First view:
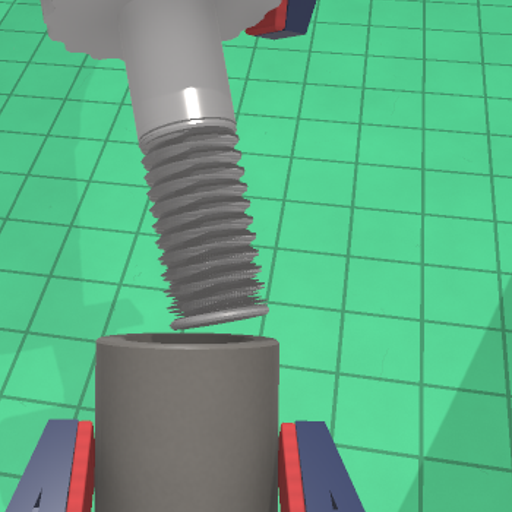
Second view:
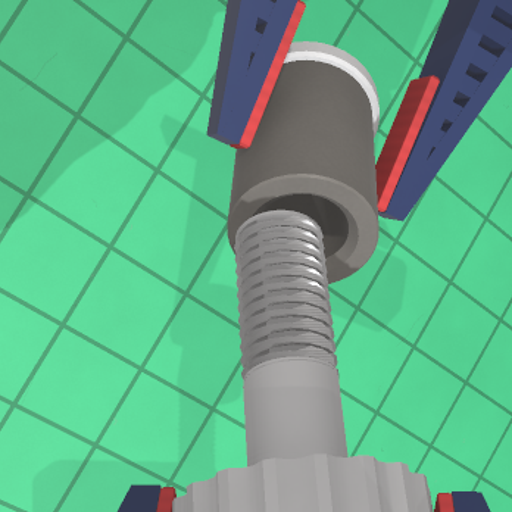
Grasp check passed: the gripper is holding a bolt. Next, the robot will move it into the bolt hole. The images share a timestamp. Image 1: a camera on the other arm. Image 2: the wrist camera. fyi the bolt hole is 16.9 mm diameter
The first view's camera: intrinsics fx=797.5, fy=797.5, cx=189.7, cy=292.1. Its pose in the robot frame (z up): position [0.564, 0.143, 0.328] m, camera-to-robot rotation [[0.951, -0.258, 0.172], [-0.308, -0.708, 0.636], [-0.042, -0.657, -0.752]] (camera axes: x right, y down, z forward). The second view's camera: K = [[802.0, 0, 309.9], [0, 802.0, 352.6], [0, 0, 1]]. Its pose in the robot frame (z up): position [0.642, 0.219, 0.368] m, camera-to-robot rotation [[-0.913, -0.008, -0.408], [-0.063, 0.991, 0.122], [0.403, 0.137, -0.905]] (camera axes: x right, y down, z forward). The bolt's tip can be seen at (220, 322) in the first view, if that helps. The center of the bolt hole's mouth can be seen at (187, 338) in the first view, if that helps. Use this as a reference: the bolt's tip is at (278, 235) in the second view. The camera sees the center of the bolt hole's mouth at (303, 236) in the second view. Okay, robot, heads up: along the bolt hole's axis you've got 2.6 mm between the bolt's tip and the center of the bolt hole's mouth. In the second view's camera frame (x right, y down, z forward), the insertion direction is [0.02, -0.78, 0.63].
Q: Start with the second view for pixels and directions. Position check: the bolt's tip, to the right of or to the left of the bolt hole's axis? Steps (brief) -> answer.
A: Leading end at (278, 235), bolt hole at (303, 236)
Gap along the axis ≈ 2.6 mm
Pushed straight in, it lands at (278, 226)
Its miss has a component of 24.6 px left
Scale that way ≈ 5.48 px/mm
Offset = 24.6 / 5.48 = 4.5 mm
Answer: left
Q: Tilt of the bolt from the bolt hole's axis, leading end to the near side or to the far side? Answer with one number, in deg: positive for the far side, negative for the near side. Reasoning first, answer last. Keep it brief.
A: Leading end at (278, 235)
30 mm back along its center line: (291, 384)
If it were straight, that would be at (270, 367)
The difference has a component of 19.5 px to the far side
At about 3.82 px/mm, that's 19.5 / 3.82 = 5.1 mm
Its rear end leans asin(5.1 / 30) = 10° that way, so its leading end points to the near side
Answer: -10
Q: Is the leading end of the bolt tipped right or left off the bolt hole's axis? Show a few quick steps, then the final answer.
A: Leading end at (278, 235)
30 mm back along its center line: (291, 384)
If it were straight, that would be at (270, 367)
The difference has a component of 21.4 px right
At about 6.31 px/mm, that's 21.4 / 6.31 = 3.4 mm
Its rear end leans asin(3.4 / 30) = 7° that way, so its leading end points left
Answer: left
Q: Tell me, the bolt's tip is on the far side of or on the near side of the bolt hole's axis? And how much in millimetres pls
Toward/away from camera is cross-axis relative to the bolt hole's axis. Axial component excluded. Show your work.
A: The second view: leading end at (278, 235), bolt hole at (303, 236)
The first view: leading end at (220, 322), bolt hole at (187, 338)
Let g be the gap along the axis, d the offset away from the second view's camera, and s the offset to the right in the second view
s ≈ -4.5 mm
In the second view it looks 0.1 mm out along the axis: 0.68 g + 0.73 d + 0.02 s = 0.1
In the first view it looks 2.6 mm out along the axis: 1.0 g + 0.07 d - 0.03 s = 2.6
Solving: g = 2.6 mm, d = -2.2 mm
Answer: near side, 2.2 mm
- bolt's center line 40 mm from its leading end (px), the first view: (176, 71)
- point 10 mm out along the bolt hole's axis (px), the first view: (188, 273)
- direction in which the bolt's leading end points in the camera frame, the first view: [0.17, 0.98, -0.08]
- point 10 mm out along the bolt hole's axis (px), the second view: (301, 275)
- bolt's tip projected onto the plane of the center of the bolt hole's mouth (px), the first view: (220, 338)
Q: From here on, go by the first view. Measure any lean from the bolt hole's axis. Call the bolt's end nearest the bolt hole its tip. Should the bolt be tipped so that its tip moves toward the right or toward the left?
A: Its tip should move toward the left.
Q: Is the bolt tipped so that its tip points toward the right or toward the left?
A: Its tip points toward the right.
